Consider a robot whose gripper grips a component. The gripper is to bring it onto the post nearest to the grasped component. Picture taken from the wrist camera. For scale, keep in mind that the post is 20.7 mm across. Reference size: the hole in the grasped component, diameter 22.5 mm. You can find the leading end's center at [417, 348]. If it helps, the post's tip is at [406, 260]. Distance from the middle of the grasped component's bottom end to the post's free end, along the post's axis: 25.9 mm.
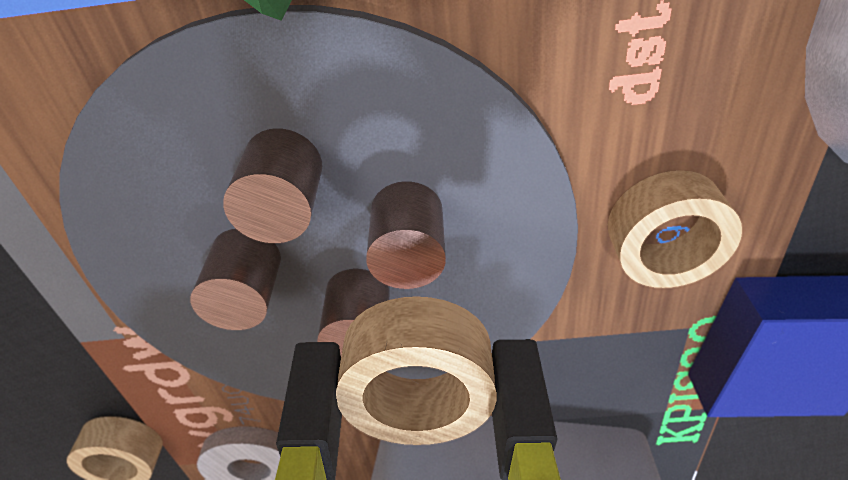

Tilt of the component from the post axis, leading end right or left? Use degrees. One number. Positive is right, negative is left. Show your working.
Leading end at [417, 348]
10 mm back along its center line: [416, 384]
If it were straight, that would be at [417, 385]
The difference has a component of 0.8 px left
At about 4.64 px/mm, that's 0.8 / 4.64 = 0.2 mm
Its back end leans asin(0.2 / 10) = 1° that way, so its leading end points right
Final answer: 1
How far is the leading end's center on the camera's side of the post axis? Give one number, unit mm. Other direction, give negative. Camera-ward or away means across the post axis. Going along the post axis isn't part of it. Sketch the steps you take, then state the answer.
Leading end at [417, 348], post at [406, 260]
Gap along the axis ≈ 25.9 mm
Pushed straight on, it lands at [416, 270]
Its miss has a component of 10.1 px farther from the camera
Scale that way ≈ 2.79 px/mm
Offset = 10.1 / 2.79 = 3.6 mm
Final answer: -3.6
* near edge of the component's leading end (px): [418, 295]
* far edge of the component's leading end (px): [416, 393]
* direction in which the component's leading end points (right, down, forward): [0.00, -0.62, 0.78]
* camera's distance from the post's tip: 14.5 cm
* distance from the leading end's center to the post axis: 4.6 mm
